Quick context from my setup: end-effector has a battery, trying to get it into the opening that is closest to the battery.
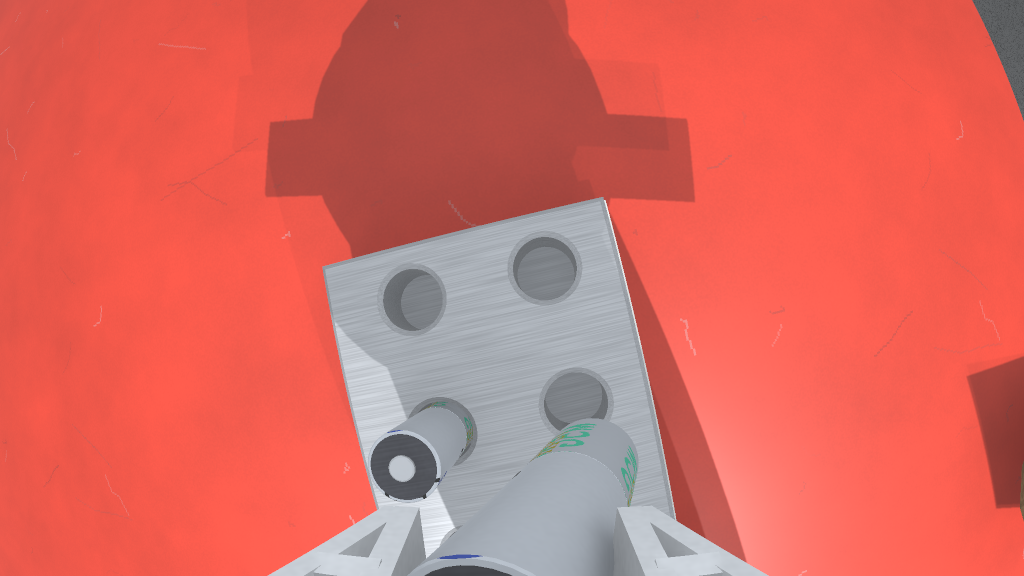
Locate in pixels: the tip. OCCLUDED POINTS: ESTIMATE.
(592, 462)
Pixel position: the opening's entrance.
(576, 404)
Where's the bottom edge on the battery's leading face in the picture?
(591, 504)
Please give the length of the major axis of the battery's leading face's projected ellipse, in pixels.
91 px
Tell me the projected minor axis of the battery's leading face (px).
86 px
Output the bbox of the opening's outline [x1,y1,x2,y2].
[544, 372, 608, 436]
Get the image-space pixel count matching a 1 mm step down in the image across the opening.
4.1
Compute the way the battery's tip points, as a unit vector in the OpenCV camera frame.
[0.28, 0.07, 0.96]
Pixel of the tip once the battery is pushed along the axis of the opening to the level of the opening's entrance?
(579, 414)
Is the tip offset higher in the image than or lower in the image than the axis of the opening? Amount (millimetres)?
Lower, 2.4 mm
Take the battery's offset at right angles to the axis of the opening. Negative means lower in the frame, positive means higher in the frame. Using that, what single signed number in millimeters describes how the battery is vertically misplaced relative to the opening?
-2.4 mm
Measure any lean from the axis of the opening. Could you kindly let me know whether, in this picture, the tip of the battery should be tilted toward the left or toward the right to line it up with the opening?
The tip should be tilted toward the left.
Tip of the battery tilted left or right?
Right
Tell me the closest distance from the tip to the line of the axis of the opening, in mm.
2.5 mm
